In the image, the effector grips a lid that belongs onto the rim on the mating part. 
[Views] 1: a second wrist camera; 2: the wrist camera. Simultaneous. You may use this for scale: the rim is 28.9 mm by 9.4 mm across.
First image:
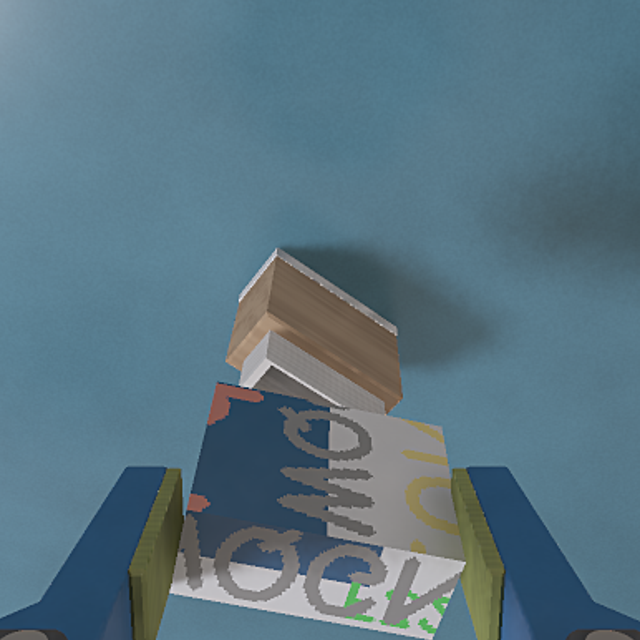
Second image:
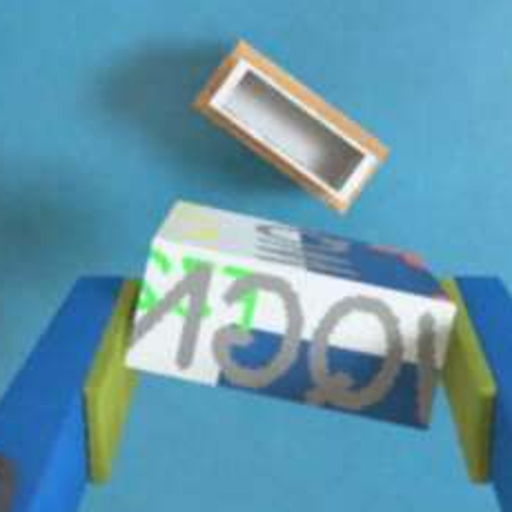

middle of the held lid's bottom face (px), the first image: (319, 440)
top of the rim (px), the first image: (313, 412)
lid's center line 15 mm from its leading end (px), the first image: (317, 513)
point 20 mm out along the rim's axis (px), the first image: (309, 485)
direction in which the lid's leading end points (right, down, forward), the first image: [0.03, -0.46, 0.89]
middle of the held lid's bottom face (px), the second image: (286, 276)
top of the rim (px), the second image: (293, 131)
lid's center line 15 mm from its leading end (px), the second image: (288, 307)
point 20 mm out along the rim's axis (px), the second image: (298, 140)
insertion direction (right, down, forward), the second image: [-0.03, 0.01, 1.00]
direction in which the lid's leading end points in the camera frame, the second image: [-0.03, 0.00, 1.00]
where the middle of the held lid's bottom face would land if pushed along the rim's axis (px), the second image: (281, 235)
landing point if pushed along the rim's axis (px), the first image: (324, 333)
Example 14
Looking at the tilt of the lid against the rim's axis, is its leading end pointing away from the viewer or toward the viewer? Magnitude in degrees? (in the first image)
0°
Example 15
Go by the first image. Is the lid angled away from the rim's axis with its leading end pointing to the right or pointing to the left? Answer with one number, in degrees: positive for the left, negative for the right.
0
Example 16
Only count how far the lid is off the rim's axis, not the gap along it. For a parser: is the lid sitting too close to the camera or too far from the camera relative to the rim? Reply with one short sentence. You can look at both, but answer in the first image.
It is too close to the camera.
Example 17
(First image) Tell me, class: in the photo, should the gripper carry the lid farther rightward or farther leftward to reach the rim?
It should carry it farther leftward.
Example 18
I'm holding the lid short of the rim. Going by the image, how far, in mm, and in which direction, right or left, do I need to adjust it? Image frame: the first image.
1.4 mm, left
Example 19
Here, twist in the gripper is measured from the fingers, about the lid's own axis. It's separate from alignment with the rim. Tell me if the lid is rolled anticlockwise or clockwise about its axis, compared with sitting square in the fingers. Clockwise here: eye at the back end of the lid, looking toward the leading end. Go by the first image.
clockwise
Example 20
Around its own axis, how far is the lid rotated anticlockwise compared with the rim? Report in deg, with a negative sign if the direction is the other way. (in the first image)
24
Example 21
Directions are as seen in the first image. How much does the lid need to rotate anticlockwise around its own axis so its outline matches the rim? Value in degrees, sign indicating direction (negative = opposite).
-24
